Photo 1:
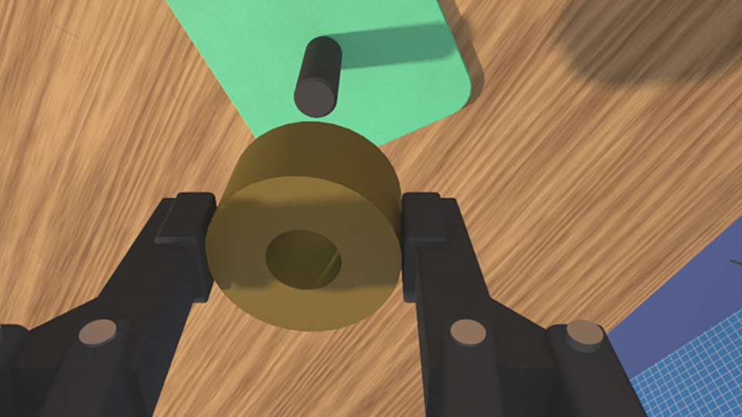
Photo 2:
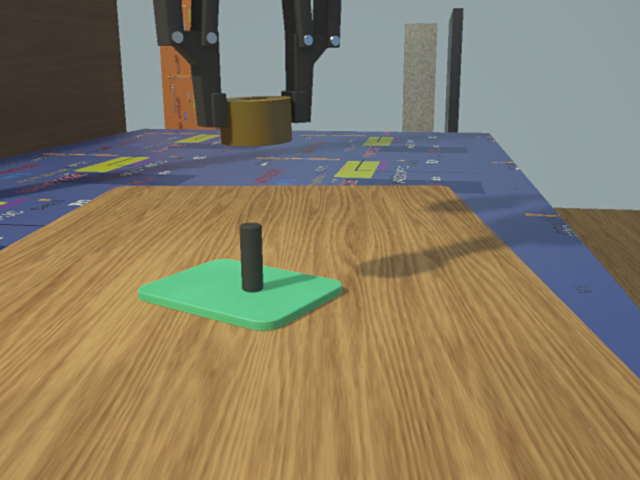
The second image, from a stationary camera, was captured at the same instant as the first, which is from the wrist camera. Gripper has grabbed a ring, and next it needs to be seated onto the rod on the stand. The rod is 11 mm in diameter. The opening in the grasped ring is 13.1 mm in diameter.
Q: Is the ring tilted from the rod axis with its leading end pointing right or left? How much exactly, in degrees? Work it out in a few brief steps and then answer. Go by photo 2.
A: Leading end at (257, 141)
20 mm back along its center line: (254, 98)
If it were straight, that would be at (255, 98)
The difference has a component of 1.3 px left
At about 2.15 px/mm, that's 1.3 / 2.15 = 0.6 mm
Its tail end leans asin(0.6 / 20) = 2° that way, so its leading end points right
Final answer: Right, 2°
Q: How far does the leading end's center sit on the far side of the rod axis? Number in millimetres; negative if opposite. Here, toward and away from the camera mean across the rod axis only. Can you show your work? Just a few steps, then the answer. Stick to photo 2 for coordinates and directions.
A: Photo 2: leading end at (257, 141), rod at (250, 224)
Photo 1: leading end at (316, 197), rod at (315, 99)
Let g be the gap along the axis, d the offset away from photo 2's camera, and s the offset to the right in photo 2
s ≈ 4.3 mm
In photo 2 it looks 39.4 mm out along the axis: 0.97 g + 0.23 d = 39.4
In photo 1 it looks 18.9 mm out along the axis: 0.4 g - 0.89 d + 0.2 s = 18.9
Solving: g = 41.1 mm, d = -1.8 mm
Final answer: -1.8
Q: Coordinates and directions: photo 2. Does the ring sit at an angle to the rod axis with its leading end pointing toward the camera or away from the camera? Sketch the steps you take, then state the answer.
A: If it were straight, the ring would be seen about 84° from end-on
It's seen about 82° from end-on
Its tail end leans 84 - 82 = 2° toward the camera, so its leading end points away from the camera
Final answer: Away
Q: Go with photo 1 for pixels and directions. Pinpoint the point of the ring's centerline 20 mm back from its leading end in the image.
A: (303, 260)
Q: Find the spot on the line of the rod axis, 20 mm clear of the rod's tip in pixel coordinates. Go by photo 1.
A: (308, 134)
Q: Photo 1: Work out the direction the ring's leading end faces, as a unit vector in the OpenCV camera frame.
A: [0.04, -0.55, 0.83]
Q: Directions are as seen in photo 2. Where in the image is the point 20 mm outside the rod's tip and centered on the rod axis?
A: (249, 184)
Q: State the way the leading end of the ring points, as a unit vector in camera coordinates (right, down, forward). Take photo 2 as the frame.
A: [0.03, 0.96, 0.27]
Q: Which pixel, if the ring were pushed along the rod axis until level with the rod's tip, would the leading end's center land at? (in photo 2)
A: (259, 225)
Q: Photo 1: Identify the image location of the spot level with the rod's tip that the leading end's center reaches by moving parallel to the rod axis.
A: (328, 112)
